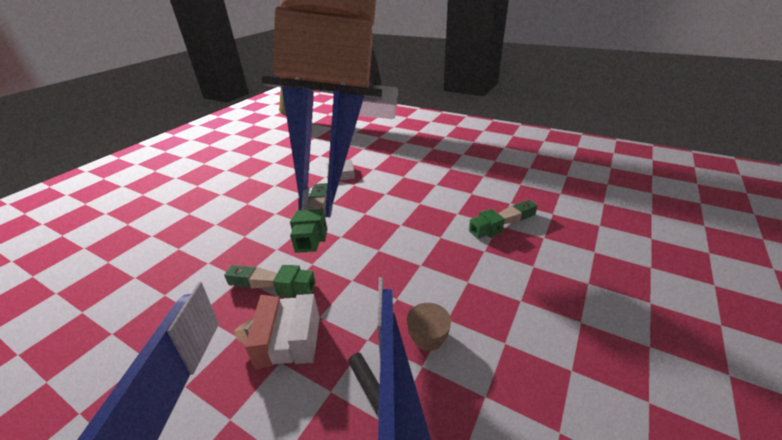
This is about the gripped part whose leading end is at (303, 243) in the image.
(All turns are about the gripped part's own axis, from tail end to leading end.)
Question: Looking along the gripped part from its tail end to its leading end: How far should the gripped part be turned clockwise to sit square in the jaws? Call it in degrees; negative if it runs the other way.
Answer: -11.2
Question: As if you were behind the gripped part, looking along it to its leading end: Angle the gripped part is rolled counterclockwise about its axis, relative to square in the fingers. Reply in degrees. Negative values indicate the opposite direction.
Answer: -11.2
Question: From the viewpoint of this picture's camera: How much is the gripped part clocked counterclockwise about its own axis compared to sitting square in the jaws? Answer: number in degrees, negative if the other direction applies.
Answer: 11.2
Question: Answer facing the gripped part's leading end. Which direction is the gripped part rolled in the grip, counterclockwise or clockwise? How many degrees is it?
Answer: counterclockwise, 11.2°
